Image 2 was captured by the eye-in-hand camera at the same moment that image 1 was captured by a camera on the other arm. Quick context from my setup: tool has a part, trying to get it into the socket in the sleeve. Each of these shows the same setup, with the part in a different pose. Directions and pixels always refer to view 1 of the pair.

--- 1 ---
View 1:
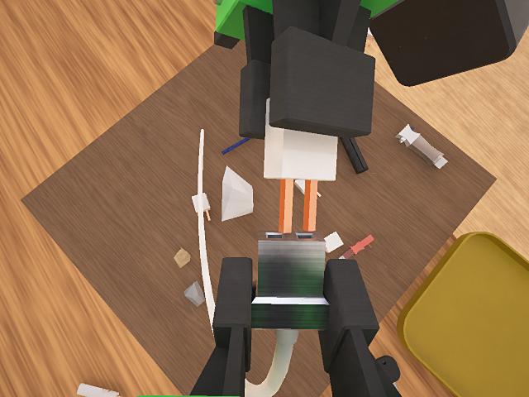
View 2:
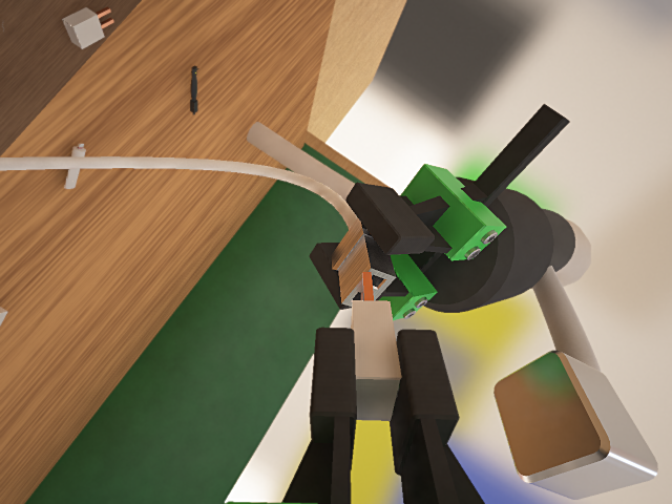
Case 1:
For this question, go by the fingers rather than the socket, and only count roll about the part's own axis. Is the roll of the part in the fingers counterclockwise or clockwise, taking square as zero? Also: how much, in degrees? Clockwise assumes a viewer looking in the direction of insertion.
0 degrees
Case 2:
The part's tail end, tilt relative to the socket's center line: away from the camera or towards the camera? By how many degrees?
Away, 6 degrees
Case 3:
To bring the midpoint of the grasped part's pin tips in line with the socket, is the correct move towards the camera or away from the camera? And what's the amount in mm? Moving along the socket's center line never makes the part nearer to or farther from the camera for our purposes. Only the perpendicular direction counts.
Towards, 2.5 mm
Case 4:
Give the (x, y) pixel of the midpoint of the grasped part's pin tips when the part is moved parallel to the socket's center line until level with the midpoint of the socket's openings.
(297, 233)

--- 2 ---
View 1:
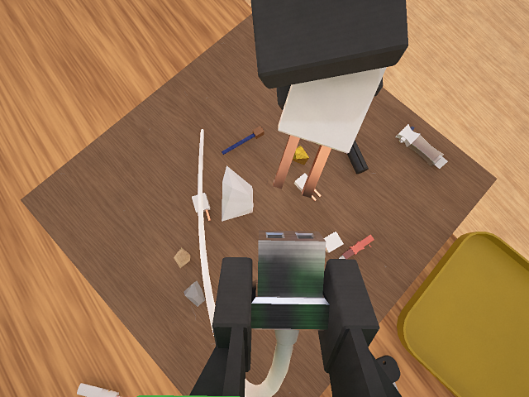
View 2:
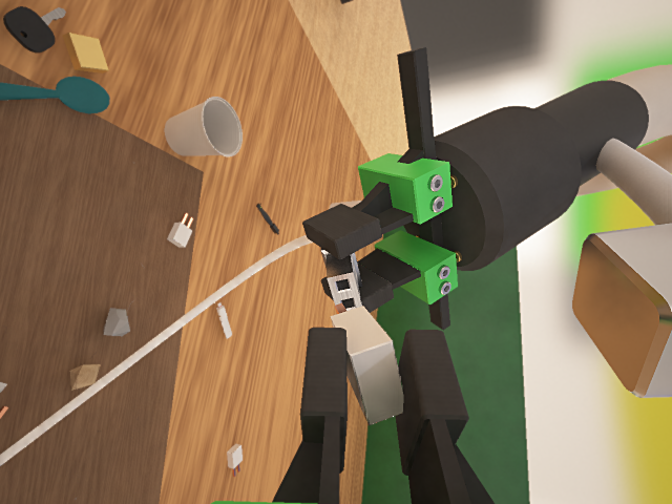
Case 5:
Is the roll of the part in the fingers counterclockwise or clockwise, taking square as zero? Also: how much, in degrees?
Counterclockwise, 16 degrees
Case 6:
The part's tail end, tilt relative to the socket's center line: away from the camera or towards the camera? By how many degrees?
Towards, 12 degrees
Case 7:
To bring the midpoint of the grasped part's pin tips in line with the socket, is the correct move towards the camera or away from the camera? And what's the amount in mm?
Towards, 1.9 mm
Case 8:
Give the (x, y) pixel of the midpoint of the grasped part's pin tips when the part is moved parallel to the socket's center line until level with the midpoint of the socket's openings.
(290, 233)

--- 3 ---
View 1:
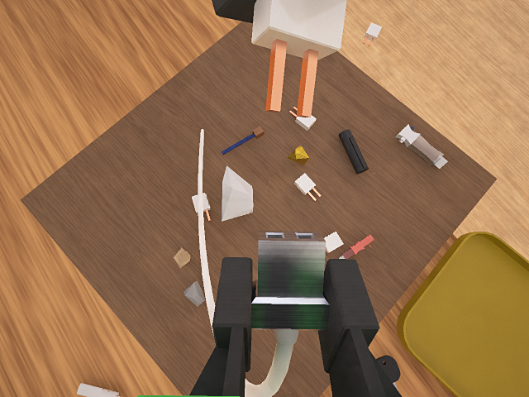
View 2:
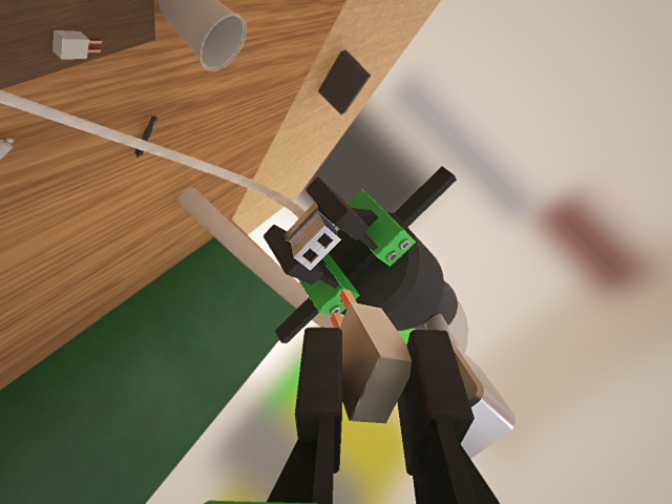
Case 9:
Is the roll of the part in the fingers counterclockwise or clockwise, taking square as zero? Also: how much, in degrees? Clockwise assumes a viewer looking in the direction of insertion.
Clockwise, 20 degrees
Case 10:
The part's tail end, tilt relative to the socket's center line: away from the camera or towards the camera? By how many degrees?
Away, 1 degree
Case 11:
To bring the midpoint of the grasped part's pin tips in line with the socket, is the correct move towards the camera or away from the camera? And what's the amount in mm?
Away, 5.2 mm
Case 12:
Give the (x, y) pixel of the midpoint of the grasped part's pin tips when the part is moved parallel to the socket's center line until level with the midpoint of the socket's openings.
(284, 241)

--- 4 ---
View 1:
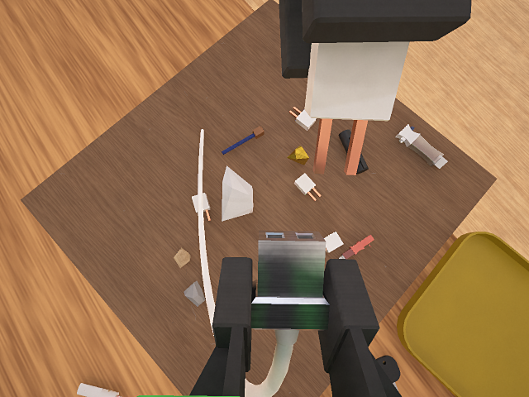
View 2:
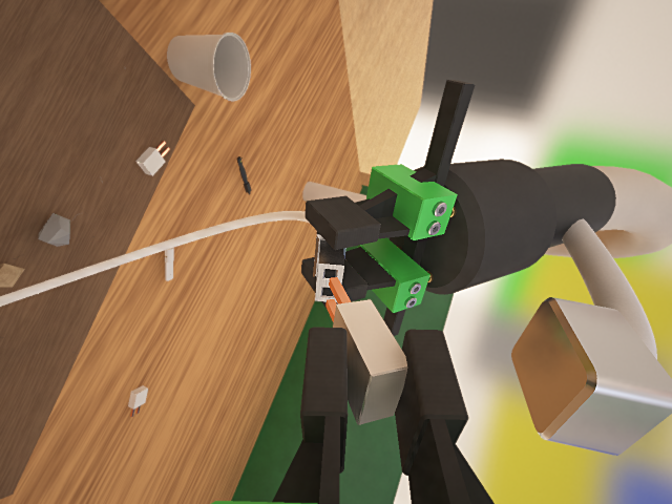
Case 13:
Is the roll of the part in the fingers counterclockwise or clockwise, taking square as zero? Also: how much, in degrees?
Clockwise, 6 degrees
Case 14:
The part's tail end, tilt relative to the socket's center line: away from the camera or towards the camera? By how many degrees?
Towards, 18 degrees
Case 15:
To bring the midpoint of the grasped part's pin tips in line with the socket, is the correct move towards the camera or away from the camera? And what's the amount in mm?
Towards, 2.3 mm
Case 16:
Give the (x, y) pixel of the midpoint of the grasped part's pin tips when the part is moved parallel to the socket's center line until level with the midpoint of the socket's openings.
(329, 235)

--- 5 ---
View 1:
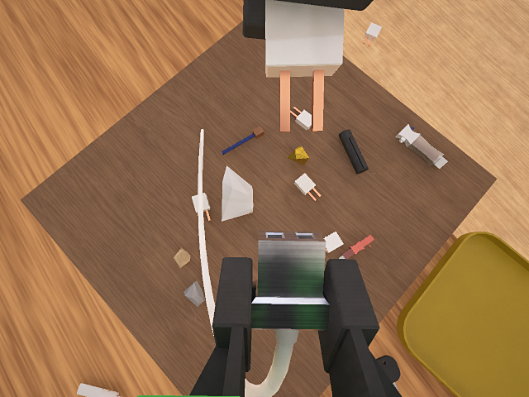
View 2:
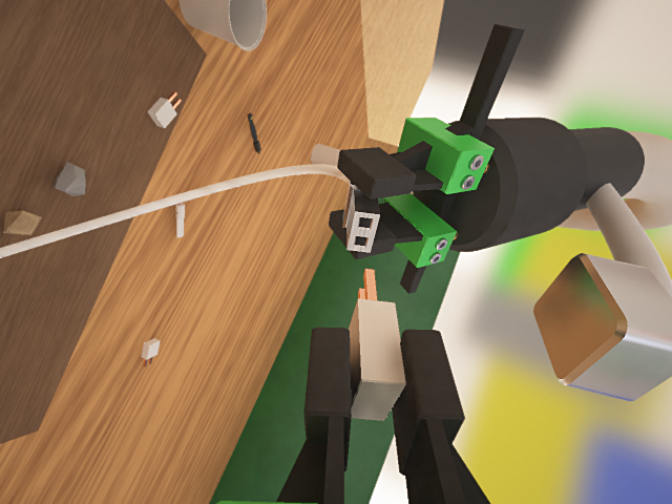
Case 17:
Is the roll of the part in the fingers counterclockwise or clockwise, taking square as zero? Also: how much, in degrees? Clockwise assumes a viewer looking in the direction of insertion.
Clockwise, 8 degrees
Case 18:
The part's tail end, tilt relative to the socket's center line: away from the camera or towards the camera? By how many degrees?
Towards, 1 degree
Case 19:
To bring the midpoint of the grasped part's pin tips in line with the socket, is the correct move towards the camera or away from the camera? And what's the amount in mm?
Towards, 1.0 mm
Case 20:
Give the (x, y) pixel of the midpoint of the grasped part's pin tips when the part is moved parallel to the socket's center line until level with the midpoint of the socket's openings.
(296, 234)
